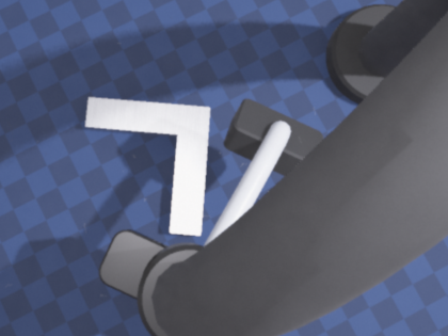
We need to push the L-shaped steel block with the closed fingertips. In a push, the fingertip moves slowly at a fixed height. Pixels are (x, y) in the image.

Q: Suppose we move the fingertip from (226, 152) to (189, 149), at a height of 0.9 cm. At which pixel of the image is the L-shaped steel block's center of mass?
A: (165, 147)

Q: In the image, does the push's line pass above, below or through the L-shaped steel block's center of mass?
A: Through it

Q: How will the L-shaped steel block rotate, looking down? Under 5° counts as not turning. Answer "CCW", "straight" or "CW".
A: straight
